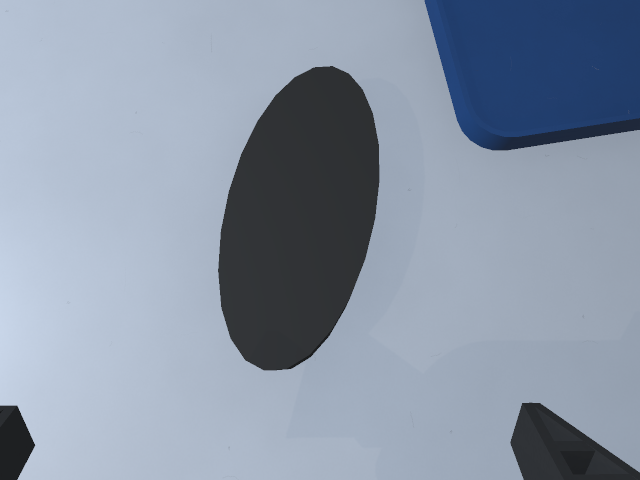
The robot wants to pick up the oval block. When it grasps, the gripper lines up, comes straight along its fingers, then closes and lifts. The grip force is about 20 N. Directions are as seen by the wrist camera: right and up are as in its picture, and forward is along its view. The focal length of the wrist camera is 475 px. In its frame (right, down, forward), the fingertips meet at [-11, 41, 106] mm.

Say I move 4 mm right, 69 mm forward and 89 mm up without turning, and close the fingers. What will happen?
The fingers miss it, and close on air.
